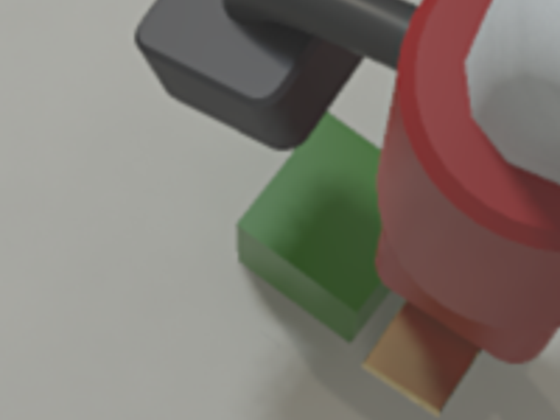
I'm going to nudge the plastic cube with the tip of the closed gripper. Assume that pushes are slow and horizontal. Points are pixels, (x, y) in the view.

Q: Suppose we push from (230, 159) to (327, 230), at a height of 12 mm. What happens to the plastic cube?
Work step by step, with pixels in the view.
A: In the view, it goes mostly right.
The center of mass is at (338, 229). Projected to the push's height, it's at (337, 237).
The push's line passes through the center of mass.
Pushing right, through the center of mass, slides it with almost no turn.
Answer: It slides along with almost no turn.
